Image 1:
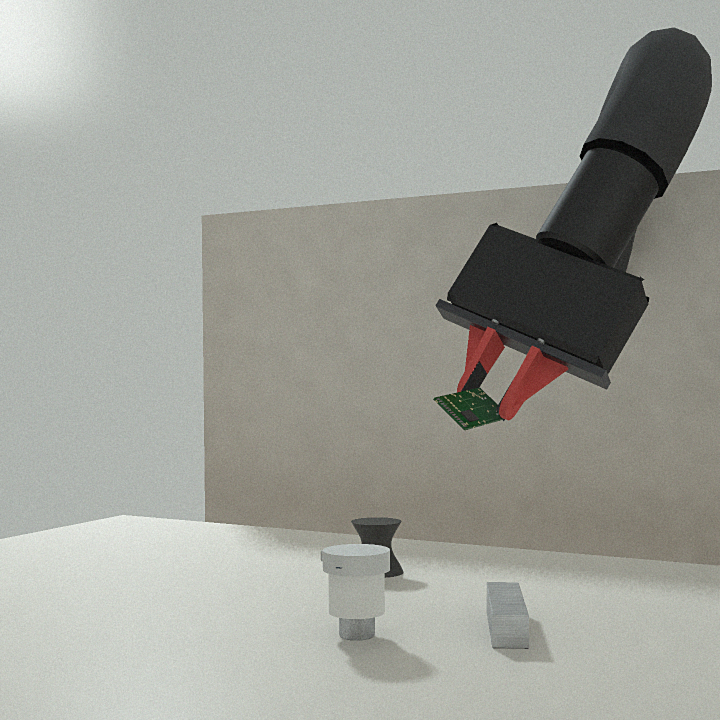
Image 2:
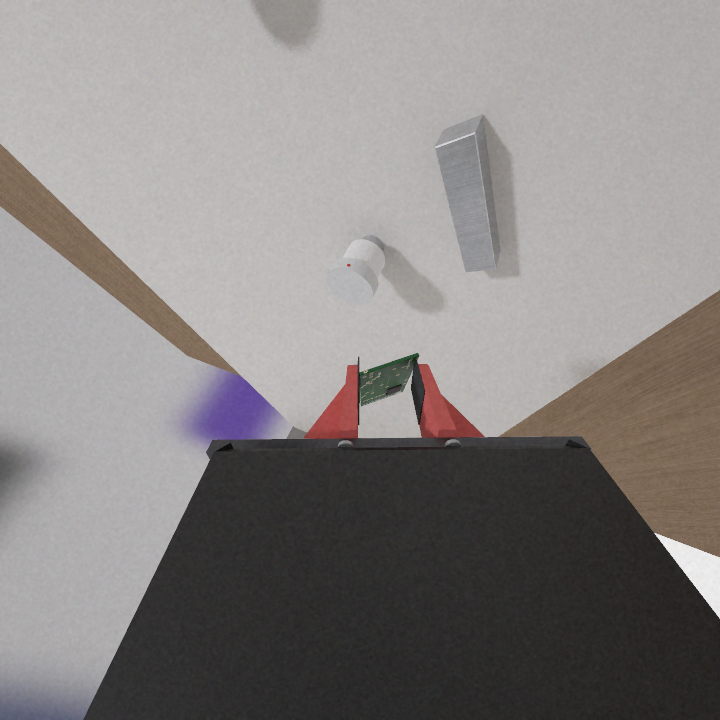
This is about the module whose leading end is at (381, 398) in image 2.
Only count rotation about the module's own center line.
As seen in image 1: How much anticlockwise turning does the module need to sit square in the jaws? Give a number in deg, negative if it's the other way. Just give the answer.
19.1

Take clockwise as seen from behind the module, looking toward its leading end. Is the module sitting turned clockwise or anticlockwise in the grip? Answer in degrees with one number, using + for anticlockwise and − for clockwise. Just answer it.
19.1

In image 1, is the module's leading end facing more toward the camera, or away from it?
toward
